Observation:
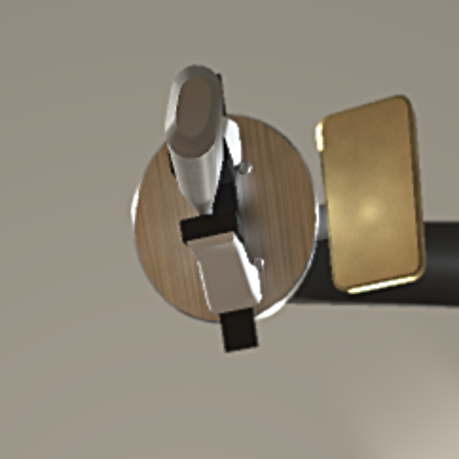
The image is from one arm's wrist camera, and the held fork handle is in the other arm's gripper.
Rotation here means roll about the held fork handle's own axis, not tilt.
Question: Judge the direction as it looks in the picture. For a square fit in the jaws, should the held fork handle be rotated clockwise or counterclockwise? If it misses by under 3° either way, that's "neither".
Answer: counterclockwise
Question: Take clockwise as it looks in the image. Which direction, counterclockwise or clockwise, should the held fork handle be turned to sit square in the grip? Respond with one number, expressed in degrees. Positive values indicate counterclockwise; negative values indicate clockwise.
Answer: 22.1
